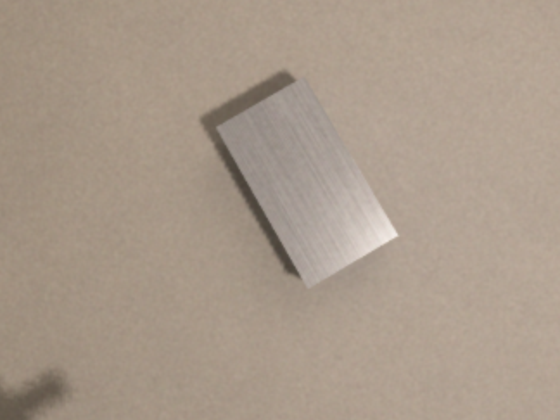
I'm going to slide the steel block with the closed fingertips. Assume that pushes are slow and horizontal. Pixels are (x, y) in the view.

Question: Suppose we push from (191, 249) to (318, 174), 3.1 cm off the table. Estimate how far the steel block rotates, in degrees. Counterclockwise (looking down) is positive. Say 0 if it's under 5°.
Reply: 0

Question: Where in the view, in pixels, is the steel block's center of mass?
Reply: (307, 182)

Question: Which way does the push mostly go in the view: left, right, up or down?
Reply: right
